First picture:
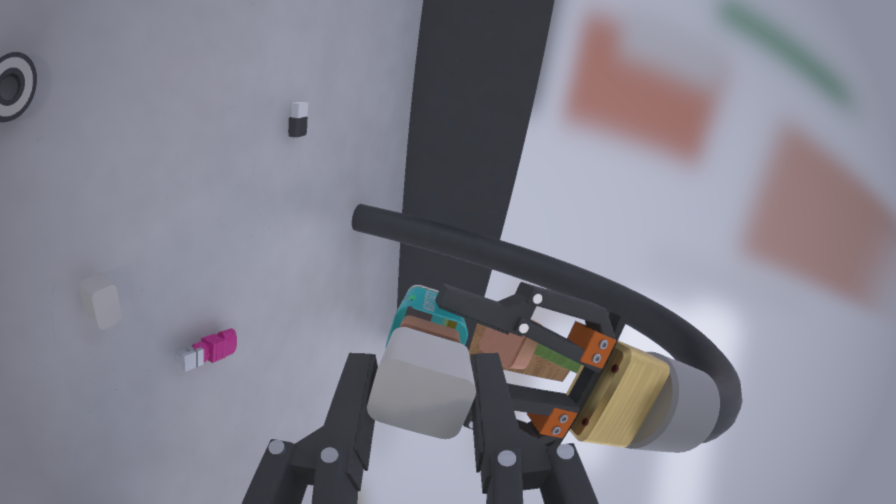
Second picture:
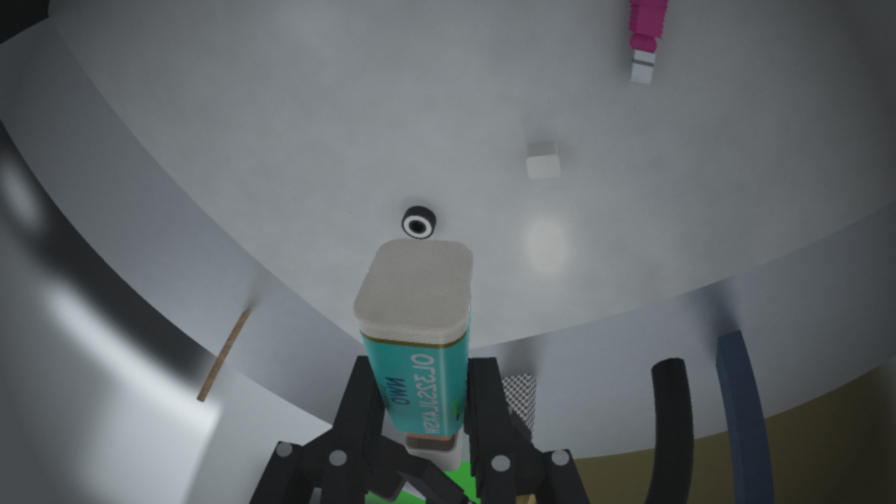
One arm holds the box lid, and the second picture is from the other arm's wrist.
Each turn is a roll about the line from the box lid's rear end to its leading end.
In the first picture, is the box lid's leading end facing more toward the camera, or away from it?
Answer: Away

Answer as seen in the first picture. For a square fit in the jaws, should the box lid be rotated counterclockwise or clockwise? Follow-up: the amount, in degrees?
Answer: Counterclockwise, 18 degrees

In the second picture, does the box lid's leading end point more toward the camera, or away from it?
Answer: Toward
